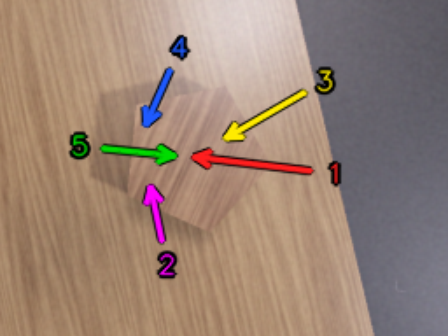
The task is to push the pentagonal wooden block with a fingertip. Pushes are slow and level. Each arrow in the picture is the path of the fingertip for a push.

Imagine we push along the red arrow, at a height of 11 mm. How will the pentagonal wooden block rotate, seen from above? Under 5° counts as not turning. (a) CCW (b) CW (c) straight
c
